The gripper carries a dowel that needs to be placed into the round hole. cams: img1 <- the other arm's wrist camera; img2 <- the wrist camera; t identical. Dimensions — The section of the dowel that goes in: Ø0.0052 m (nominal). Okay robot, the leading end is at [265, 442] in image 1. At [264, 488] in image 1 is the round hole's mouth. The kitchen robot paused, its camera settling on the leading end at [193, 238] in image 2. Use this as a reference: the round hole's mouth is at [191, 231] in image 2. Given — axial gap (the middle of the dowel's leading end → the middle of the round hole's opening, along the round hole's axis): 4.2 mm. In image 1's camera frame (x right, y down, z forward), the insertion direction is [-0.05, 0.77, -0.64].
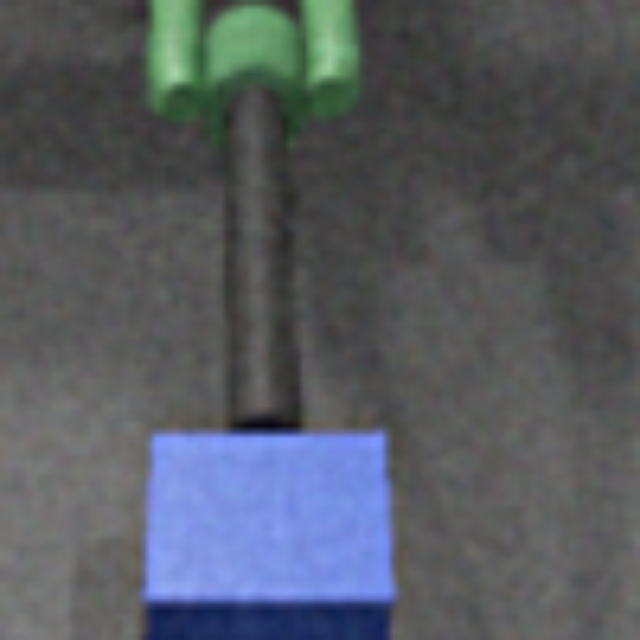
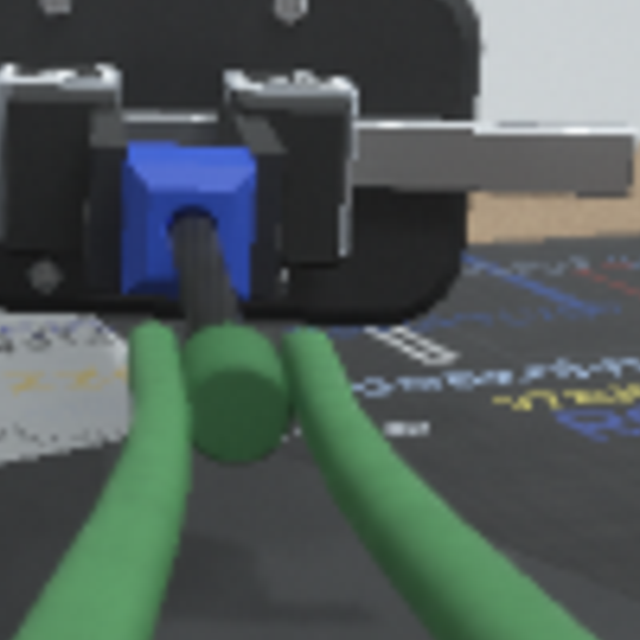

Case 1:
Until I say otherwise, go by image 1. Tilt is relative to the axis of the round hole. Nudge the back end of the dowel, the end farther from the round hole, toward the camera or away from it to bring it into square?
Toward the camera

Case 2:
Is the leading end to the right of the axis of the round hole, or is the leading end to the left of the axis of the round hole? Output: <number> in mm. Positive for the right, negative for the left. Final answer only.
0.0

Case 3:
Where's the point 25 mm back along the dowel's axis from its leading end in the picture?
[258, 234]

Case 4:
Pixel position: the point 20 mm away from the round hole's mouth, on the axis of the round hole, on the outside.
[265, 293]

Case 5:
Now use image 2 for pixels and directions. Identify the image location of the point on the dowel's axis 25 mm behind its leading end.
[210, 308]

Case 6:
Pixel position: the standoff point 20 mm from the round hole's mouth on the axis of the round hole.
[201, 270]

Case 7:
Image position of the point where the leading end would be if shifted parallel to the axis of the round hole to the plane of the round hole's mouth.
[191, 230]

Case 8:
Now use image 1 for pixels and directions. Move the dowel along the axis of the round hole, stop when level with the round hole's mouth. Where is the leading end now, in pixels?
[265, 486]

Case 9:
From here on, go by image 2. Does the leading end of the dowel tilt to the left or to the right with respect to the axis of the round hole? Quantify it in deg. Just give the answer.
1.1 deg left

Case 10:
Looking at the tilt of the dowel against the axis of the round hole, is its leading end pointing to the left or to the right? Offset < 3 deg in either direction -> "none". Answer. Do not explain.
none
